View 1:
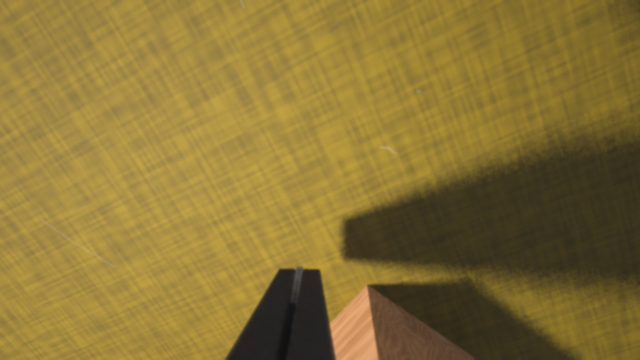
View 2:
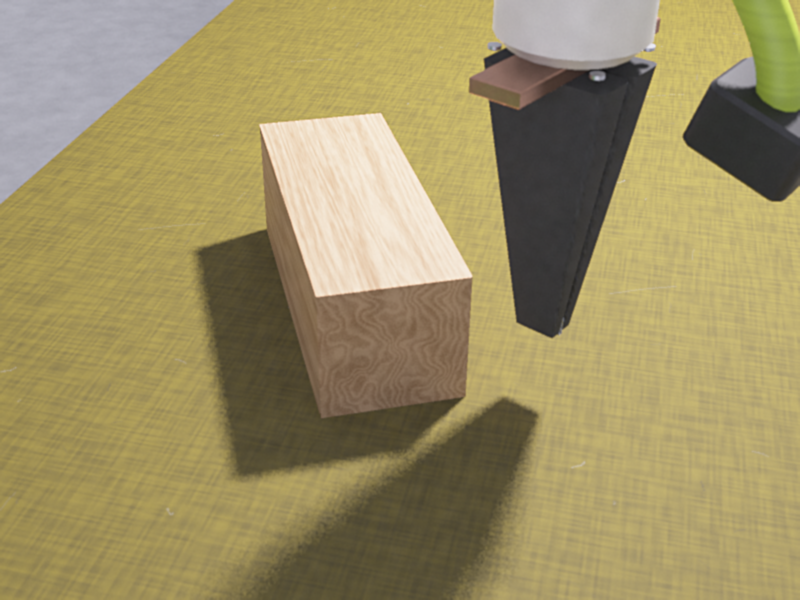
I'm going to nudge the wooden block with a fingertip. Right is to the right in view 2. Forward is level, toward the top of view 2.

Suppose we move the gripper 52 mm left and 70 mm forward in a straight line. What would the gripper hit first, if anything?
The wooden block
